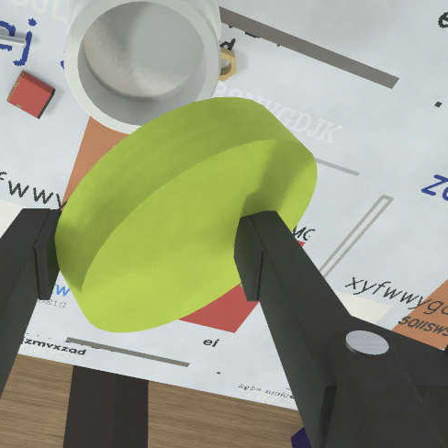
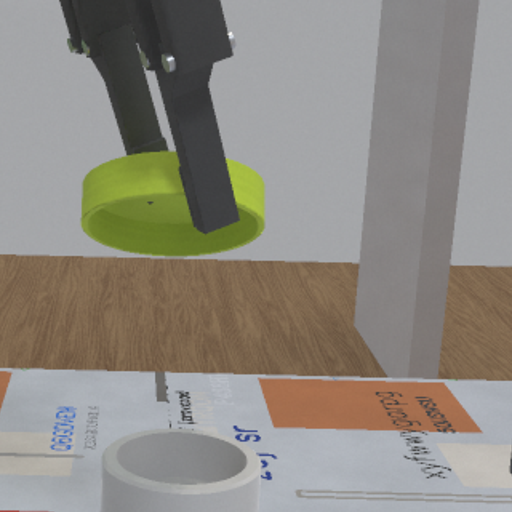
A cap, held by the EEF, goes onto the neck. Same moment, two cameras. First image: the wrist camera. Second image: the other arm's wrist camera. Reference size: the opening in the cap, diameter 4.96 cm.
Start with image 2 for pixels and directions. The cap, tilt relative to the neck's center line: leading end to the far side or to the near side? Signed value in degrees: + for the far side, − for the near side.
-32

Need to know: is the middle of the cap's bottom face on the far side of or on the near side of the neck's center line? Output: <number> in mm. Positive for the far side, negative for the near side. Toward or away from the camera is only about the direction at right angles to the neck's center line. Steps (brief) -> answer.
Image 2: leading end at [172, 227], neck at [181, 457]
Image 1: leading end at [173, 205], neck at [142, 68]
Let g be the gap along the axis, d the offset away from image 2's camera, and s the offset to the right in image 2
s ≈ -5.3 mm
In image 2 it looks 65.8 mm out along the axis: 0.92 g + 0.39 d = 65.8
In image 1 it looks 7.4 mm across the axis (right is positive): 0.94 d - 0.35 s = 7.4
Solving: g = 69.0 mm, d = 5.9 mm
So: +5.9
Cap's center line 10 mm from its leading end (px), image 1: [199, 240]
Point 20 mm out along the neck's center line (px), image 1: [141, 100]
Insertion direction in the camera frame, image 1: [0.00, -0.69, 0.73]
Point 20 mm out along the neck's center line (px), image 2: [184, 394]
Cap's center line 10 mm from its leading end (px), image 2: [173, 195]
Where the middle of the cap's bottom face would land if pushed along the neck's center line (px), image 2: [164, 448]
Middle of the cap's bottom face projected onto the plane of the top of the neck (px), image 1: [167, 60]

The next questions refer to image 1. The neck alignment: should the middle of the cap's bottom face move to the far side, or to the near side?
Far side

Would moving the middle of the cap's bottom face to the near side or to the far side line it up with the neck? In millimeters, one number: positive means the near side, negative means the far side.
-2.5
